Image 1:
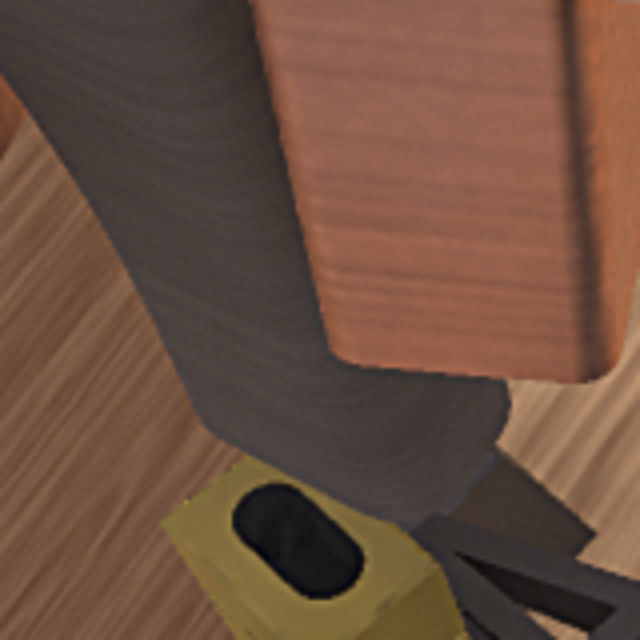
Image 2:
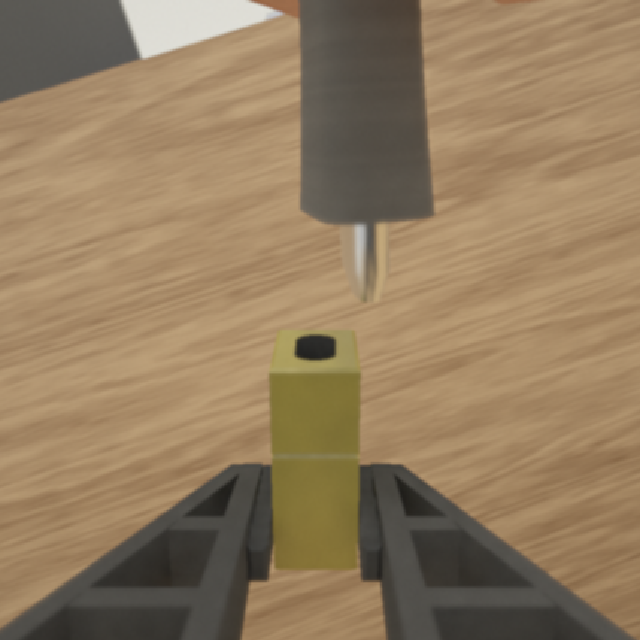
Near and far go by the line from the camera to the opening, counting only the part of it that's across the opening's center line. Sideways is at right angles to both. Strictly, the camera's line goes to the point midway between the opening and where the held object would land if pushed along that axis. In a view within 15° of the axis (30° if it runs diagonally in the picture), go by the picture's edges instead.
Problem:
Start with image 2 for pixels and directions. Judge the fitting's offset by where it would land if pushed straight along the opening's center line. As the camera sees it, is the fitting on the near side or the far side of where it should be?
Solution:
the near side

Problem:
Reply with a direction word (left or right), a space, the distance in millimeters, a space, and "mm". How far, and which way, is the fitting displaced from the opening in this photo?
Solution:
right 5.2 mm

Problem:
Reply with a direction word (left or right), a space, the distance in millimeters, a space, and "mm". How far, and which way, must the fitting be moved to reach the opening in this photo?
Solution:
left 5.2 mm

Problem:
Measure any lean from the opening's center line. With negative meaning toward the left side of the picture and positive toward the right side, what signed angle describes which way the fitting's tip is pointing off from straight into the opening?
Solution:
+3°

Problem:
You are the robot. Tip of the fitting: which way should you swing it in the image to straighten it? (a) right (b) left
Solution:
b
